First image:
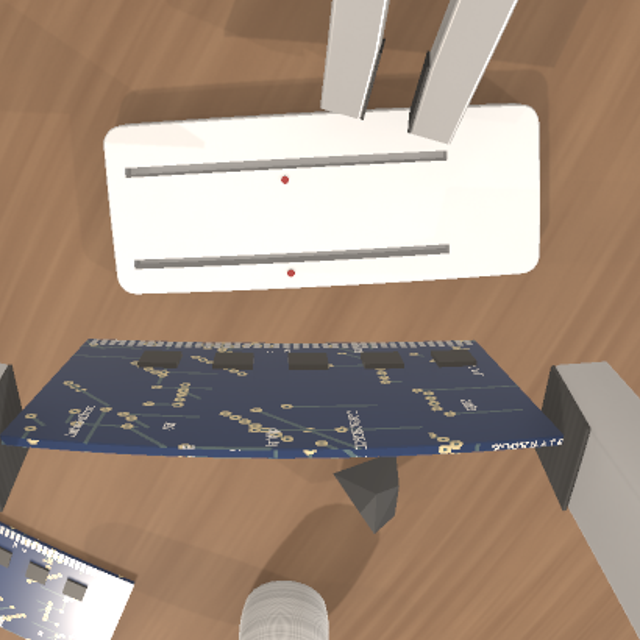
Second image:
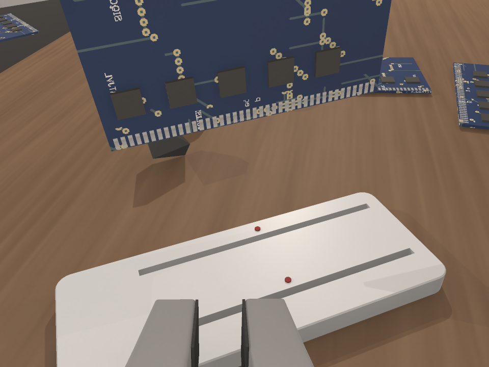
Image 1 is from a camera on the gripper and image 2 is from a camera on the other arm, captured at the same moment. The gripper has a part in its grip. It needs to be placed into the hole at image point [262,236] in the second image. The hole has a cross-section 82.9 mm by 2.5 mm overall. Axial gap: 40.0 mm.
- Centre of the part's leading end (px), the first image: (281, 346)
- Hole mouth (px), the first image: (290, 257)
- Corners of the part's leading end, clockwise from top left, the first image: (96, 338), (466, 339), (465, 347), (97, 346)
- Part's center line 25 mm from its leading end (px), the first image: (281, 388)
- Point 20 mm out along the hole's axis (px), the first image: (286, 279)
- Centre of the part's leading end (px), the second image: (251, 118)
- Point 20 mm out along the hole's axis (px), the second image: (260, 189)
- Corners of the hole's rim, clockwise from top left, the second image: (141, 269), (363, 204), (367, 208), (142, 275)
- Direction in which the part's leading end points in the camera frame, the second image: [0.07, 0.74, 0.67]
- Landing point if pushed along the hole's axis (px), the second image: (254, 220)
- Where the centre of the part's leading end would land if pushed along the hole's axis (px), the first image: (289, 289)

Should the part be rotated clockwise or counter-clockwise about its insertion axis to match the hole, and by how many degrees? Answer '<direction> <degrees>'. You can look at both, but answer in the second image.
counter-clockwise 3.8

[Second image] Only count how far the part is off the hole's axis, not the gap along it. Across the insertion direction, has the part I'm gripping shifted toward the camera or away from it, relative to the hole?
It has shifted away from the camera.

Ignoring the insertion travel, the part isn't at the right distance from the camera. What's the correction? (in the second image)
Bring it closer to the camera.

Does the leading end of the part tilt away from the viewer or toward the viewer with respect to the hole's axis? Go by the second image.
Away

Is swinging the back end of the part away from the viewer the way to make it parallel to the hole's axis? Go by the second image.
Yes

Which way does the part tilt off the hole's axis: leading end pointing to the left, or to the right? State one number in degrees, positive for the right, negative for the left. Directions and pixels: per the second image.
1.3

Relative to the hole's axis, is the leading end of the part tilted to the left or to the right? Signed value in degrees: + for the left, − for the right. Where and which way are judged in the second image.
-1.3

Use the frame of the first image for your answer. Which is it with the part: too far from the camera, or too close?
Too far from the camera, 8.6 mm.
